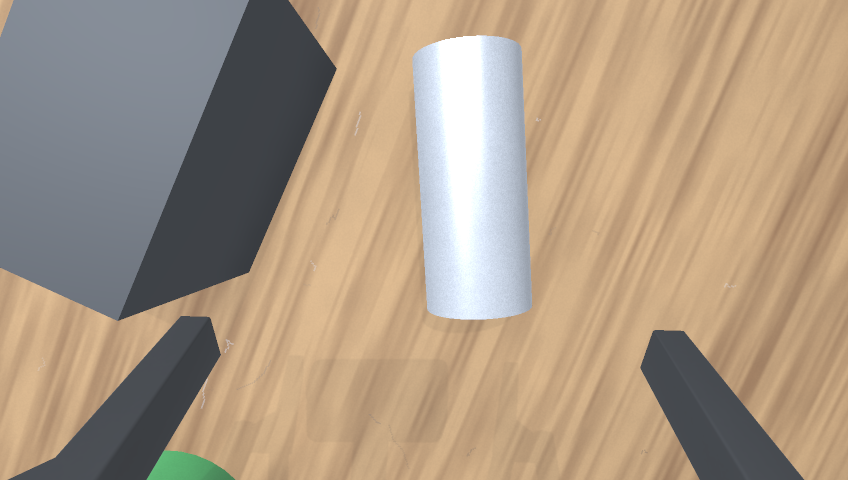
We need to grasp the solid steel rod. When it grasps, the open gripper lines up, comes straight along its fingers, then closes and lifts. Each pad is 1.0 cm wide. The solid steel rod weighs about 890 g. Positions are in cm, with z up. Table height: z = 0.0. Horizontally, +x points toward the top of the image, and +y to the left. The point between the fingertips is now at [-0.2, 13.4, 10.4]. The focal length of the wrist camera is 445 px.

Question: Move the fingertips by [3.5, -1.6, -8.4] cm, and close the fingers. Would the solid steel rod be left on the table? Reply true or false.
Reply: false

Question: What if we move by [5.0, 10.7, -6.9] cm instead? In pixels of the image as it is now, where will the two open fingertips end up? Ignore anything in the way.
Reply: [0, 132] and [239, 138]

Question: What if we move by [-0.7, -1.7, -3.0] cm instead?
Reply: [336, 330] and [655, 339]

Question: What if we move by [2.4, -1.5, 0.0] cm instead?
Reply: [289, 215] and [732, 226]
